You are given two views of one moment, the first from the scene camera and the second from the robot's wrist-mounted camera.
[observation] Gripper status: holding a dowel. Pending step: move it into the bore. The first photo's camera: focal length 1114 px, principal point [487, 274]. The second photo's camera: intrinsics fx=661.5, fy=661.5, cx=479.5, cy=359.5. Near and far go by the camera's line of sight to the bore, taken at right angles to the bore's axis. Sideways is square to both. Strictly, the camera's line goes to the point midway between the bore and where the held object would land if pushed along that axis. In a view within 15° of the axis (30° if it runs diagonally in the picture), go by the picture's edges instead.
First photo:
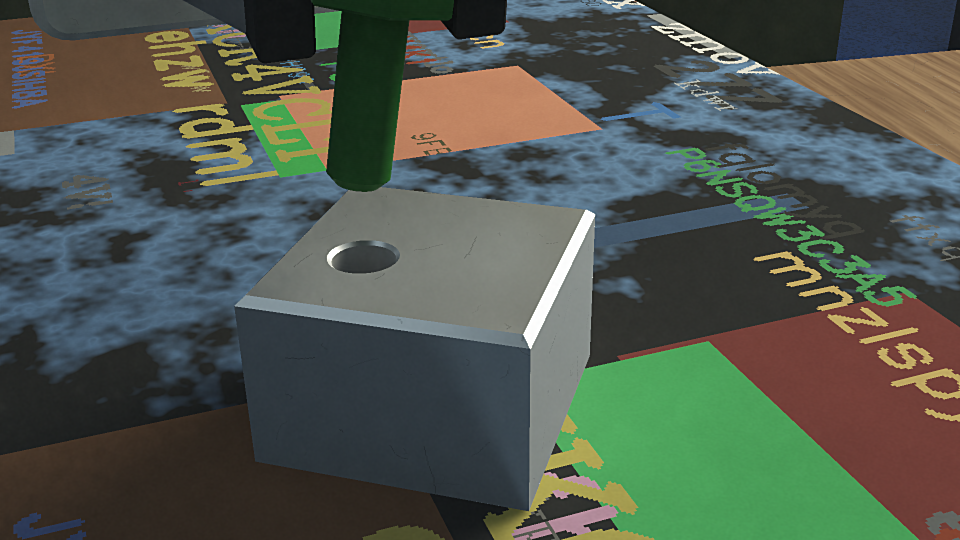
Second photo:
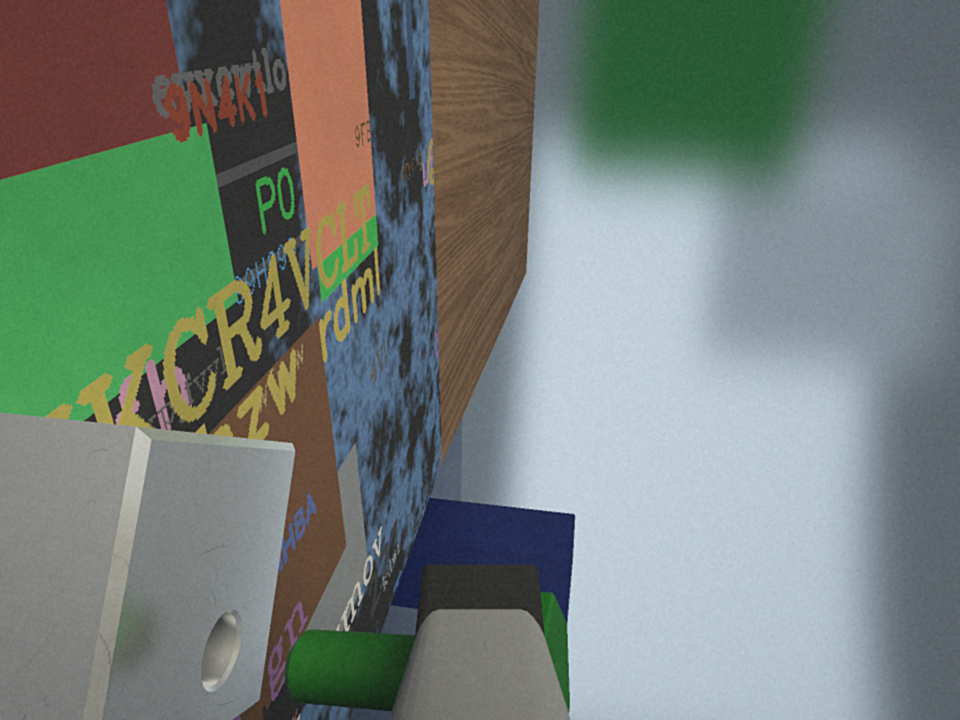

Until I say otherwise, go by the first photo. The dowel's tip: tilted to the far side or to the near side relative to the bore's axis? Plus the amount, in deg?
near side, 6°
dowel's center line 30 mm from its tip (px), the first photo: [375, 21]
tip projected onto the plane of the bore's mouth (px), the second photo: [220, 653]
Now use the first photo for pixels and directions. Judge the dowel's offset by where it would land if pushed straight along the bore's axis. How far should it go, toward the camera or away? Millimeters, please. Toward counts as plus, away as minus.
+0.7 mm
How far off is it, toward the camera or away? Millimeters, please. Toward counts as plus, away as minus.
-0.7 mm
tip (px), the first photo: [357, 184]
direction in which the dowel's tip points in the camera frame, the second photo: [-0.96, 0.06, 0.27]
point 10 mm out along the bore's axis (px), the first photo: [360, 208]
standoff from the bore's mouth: 0.0145 m
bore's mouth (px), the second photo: [222, 649]
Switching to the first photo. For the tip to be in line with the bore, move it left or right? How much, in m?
right, 0.0002 m
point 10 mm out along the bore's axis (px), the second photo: [274, 657]
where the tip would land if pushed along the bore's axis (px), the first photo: [362, 254]
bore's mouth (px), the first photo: [363, 256]
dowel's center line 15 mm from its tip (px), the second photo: [374, 670]
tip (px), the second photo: [296, 664]
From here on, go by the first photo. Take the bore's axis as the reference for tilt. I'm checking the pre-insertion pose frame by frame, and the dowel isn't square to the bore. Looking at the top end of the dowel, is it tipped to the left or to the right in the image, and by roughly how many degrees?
To the right, about 10°
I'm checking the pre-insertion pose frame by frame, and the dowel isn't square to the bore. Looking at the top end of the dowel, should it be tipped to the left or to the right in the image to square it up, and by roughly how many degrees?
To the left, about 10°
